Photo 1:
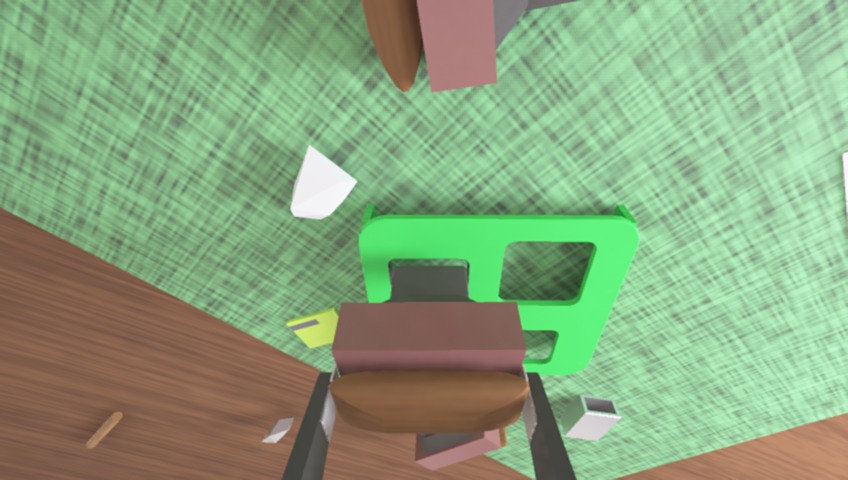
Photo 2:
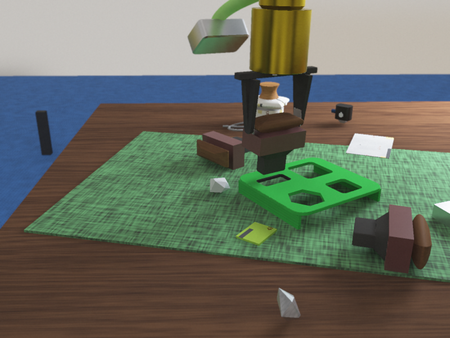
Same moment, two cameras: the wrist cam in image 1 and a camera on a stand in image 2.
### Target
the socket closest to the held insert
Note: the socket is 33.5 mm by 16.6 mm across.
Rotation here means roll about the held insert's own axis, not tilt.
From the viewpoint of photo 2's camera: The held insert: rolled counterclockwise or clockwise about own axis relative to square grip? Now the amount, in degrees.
Counterclockwise, 1 degree
